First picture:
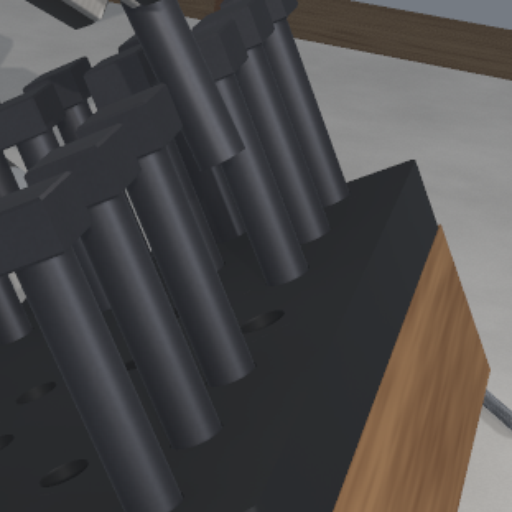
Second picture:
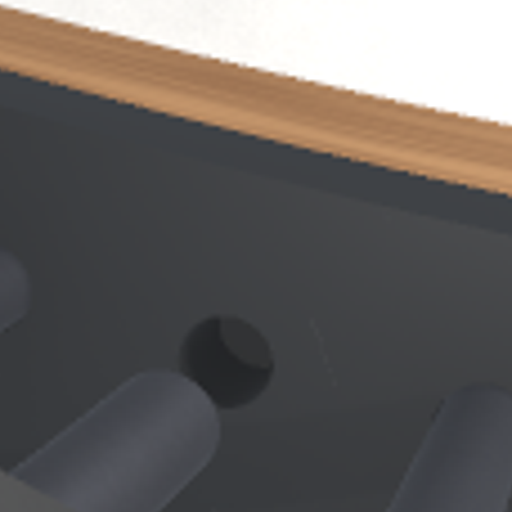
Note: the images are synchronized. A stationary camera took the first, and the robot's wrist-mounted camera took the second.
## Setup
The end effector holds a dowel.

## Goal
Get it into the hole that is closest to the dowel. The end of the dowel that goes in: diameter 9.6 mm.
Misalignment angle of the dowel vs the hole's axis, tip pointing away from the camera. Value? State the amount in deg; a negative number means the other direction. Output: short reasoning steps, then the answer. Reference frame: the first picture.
If it were straight, the dowel would be seen about 80° from end-on
It's seen about 86° from end-on
Its tail end leans 86 - 80 = 6° away from the camera, so its tip points toward the camera
Final answer: -6

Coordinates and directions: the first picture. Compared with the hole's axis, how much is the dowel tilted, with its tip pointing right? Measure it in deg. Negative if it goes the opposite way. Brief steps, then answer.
Tip at (223, 159)
30 mm back along its center line: (154, 12)
If it were straight, that would be at (163, 8)
The difference has a component of 10.7 px left
At about 5.44 px/mm, that's 10.7 / 5.44 = 2.0 mm
Its tail end leans asin(2.0 / 30) = 4° that way, so its tip points right
Final answer: 4

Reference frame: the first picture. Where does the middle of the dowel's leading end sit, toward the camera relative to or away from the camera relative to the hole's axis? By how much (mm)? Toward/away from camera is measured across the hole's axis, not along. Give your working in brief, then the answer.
The first picture: tip at (223, 159), hole at (261, 321)
The second picture: tip at (164, 423), hole at (225, 362)
Let g be the gap along the axis, d the offset away from the first picture's camera, and s the offset to the right in the first picture
s ≈ 4.7 mm
In the first picture it looks 31.6 mm out along the axis: 0.96 g + 0.27 d = 31.6
In the second picture it looks 0.2 mm across the axis (right is positive): -0.67 d - 0.74 s = 0.2
Solving: g = 34.5 mm, d = -5.5 mm
Final answer: toward, 5.5 mm

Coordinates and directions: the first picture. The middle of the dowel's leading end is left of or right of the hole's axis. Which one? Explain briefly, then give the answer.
Tip at (223, 159), hole at (261, 321)
Gap along the axis ≈ 34.4 mm
Pushed straight in, it lands at (285, 319)
Its miss has a component of 23.4 px right
Scale that way ≈ 4.99 px/mm
Offset = 23.4 / 4.99 = 4.7 mm
Final answer: right
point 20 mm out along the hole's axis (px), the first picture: (225, 232)
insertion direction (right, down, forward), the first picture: [0.41, 0.83, 0.37]
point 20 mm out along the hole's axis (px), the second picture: (162, 422)
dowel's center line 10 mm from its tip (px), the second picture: (111, 471)
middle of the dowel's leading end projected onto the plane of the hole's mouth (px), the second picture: (273, 317)
